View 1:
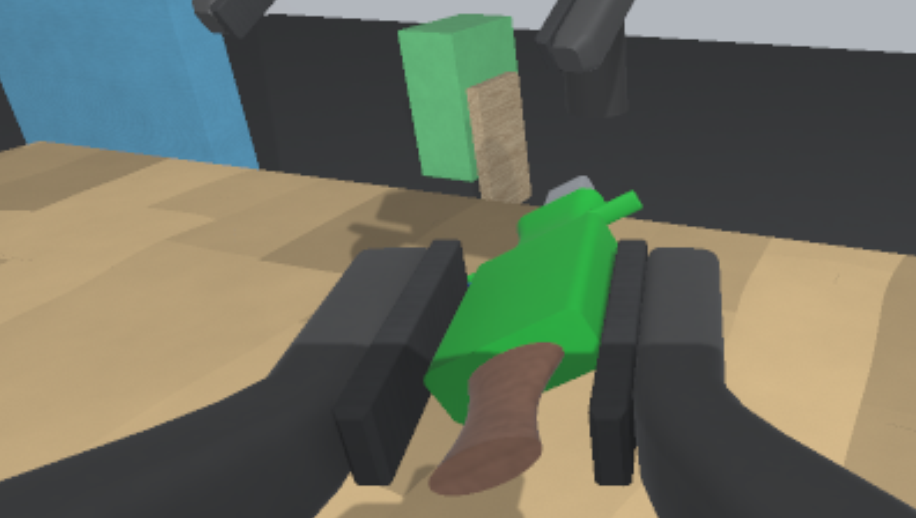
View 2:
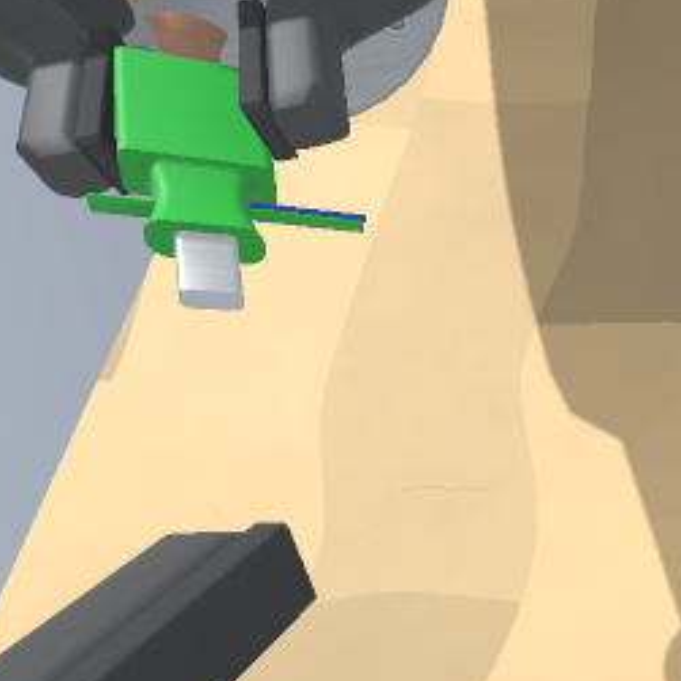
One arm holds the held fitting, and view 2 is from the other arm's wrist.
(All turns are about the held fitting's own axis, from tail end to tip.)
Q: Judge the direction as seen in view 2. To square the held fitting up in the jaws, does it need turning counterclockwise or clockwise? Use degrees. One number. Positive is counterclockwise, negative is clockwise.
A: 26.3
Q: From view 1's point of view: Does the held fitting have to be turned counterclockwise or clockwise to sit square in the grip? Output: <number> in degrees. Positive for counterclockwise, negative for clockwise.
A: -26.3
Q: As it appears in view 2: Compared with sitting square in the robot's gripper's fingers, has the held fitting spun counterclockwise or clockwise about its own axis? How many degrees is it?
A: Clockwise, 26.3°
